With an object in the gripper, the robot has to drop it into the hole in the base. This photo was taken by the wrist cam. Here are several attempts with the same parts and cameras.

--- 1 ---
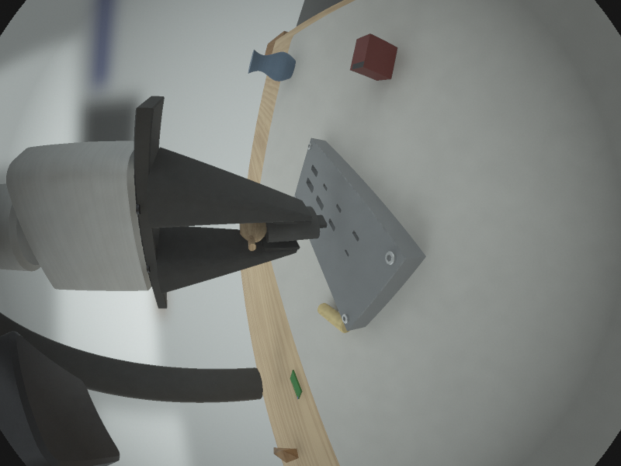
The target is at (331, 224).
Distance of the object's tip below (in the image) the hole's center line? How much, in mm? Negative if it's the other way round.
-2

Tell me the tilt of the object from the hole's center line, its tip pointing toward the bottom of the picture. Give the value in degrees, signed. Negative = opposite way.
-5

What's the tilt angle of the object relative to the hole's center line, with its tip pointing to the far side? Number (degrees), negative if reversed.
-4

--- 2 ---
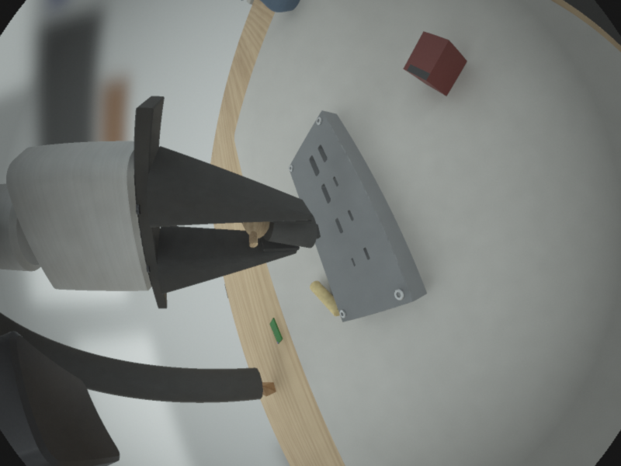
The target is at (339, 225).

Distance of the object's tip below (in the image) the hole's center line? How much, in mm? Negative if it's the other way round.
2

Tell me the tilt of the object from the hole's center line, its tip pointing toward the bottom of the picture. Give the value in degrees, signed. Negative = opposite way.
15

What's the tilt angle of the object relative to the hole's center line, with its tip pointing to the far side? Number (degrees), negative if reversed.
6

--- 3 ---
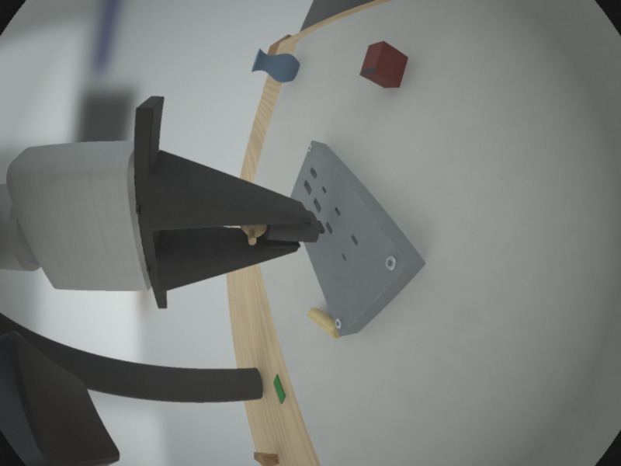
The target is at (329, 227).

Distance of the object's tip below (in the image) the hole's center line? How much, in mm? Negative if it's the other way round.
0

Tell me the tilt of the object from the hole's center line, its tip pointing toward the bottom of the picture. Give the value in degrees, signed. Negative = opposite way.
0

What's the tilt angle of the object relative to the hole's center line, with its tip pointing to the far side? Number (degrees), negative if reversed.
0

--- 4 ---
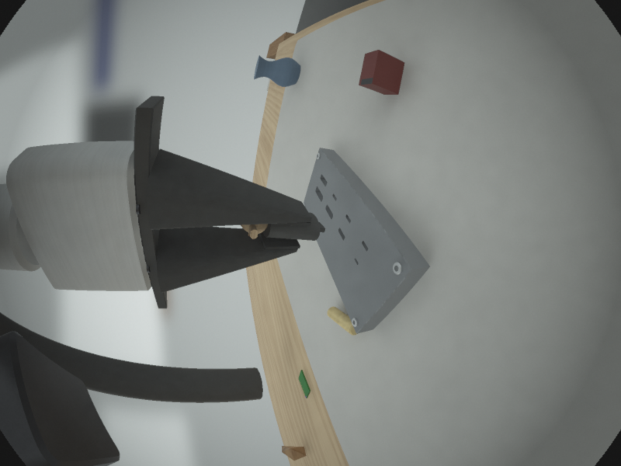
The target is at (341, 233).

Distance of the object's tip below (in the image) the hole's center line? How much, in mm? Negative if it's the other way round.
-4

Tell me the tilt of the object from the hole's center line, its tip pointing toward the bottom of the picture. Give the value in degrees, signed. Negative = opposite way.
4

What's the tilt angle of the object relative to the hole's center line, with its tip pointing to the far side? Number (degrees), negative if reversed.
4

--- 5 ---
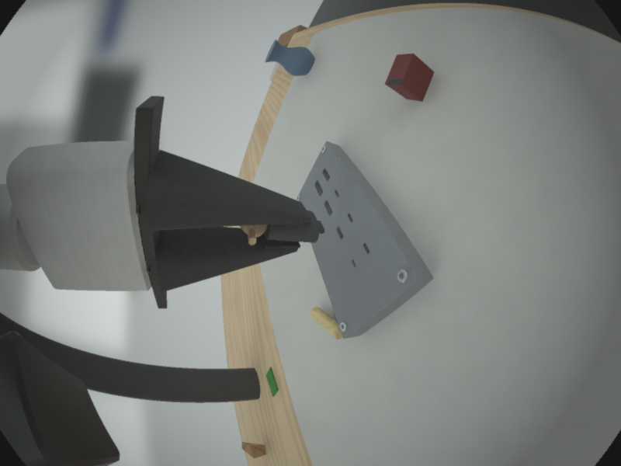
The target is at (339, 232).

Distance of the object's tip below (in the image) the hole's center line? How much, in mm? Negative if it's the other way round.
-1

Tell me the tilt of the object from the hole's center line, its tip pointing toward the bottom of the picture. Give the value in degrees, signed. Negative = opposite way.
-3

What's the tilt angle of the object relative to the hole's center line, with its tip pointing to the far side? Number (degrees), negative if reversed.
-2

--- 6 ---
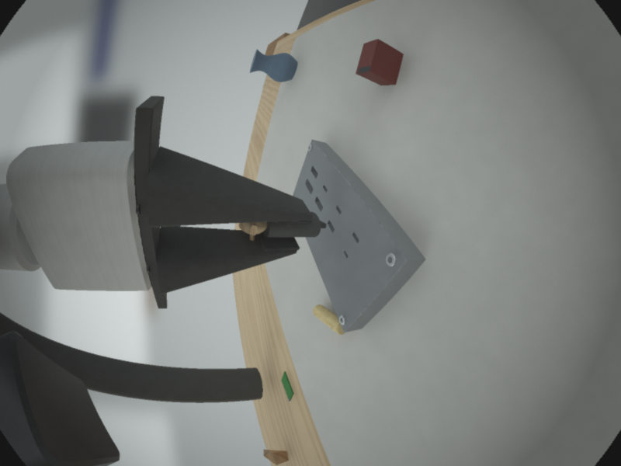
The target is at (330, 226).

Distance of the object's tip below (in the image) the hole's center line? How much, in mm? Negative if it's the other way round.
-1

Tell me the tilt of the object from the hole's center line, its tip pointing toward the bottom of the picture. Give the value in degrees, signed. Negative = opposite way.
-3

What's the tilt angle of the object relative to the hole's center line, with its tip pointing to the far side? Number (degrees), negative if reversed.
-2
